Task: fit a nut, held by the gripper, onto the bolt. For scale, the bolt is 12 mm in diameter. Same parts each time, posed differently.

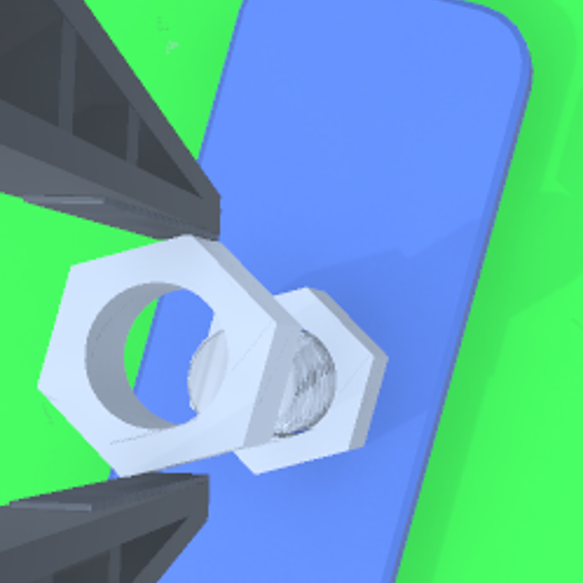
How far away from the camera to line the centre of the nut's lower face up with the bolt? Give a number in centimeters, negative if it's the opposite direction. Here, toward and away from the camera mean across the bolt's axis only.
-0.1

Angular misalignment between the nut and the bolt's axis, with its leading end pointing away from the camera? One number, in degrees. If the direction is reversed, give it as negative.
0.0

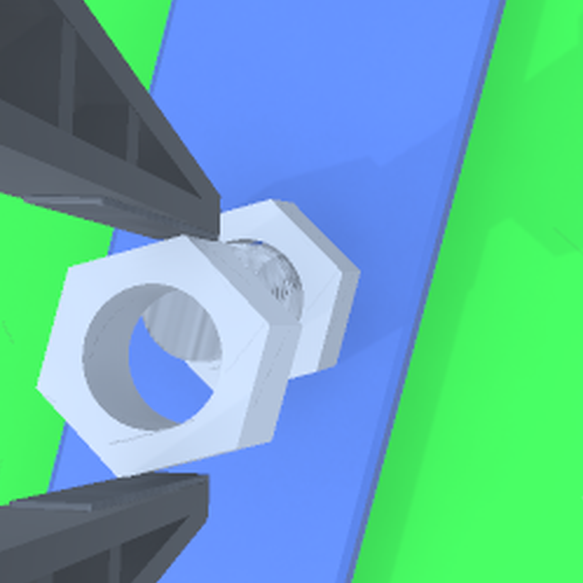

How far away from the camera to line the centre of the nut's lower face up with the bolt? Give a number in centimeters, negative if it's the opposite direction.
0.0

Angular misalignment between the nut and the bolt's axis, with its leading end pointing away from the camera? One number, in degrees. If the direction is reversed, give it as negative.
-2.6

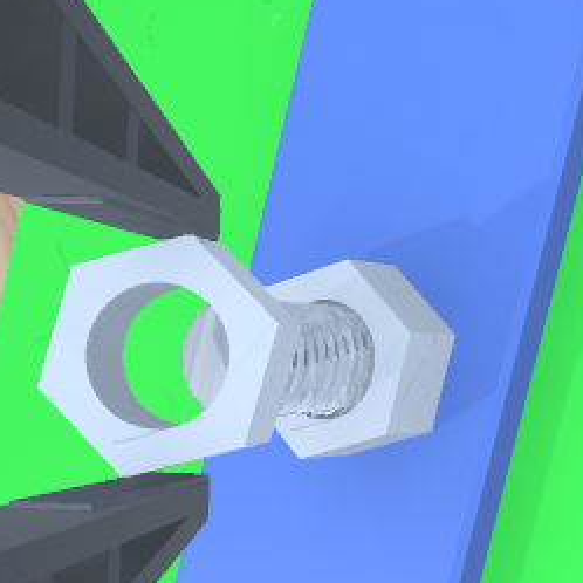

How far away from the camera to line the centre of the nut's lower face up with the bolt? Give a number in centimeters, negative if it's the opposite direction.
0.0

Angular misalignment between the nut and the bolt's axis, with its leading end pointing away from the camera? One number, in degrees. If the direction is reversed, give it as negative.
21.8

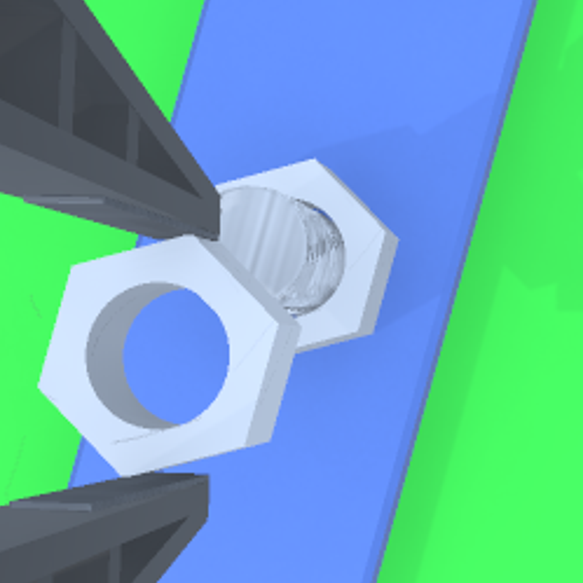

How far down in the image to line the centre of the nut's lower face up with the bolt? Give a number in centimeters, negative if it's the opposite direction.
-1.1

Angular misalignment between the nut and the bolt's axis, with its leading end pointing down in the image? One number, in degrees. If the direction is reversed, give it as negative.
0.0

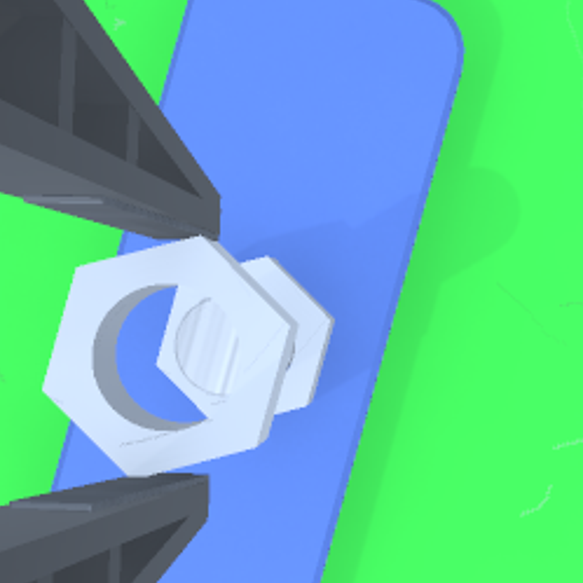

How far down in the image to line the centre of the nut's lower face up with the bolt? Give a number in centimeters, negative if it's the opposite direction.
0.0

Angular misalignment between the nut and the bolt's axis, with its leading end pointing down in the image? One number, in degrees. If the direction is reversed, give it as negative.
0.0

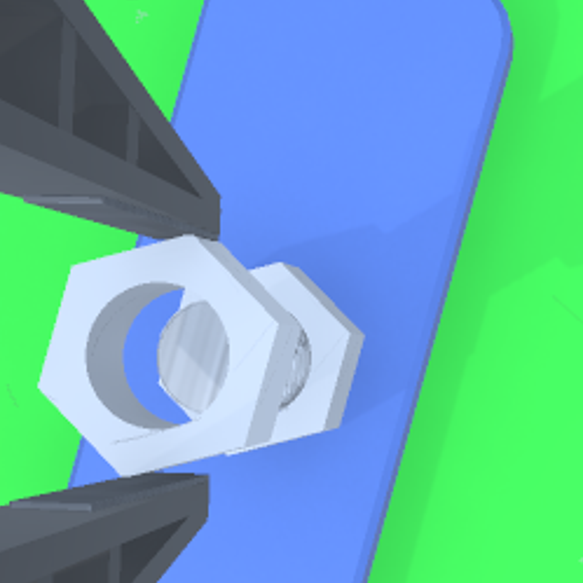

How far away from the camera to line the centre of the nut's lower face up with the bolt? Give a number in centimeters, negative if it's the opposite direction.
0.0

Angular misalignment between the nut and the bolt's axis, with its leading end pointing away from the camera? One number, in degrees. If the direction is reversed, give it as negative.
0.0

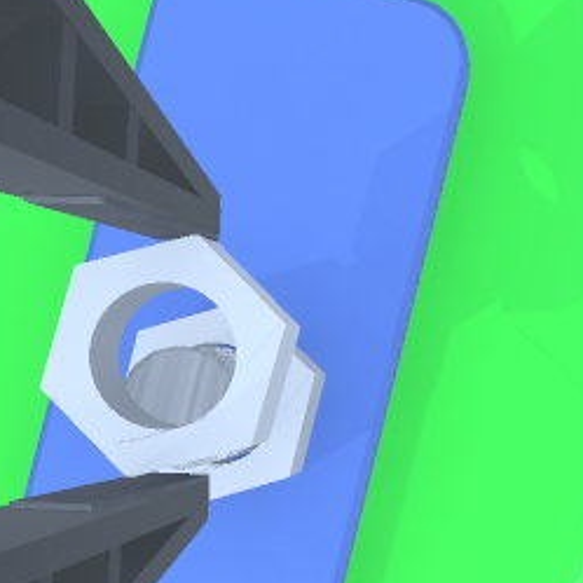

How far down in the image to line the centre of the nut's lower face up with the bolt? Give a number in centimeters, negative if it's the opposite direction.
0.5

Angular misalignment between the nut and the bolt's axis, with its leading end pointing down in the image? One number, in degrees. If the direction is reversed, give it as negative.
0.0
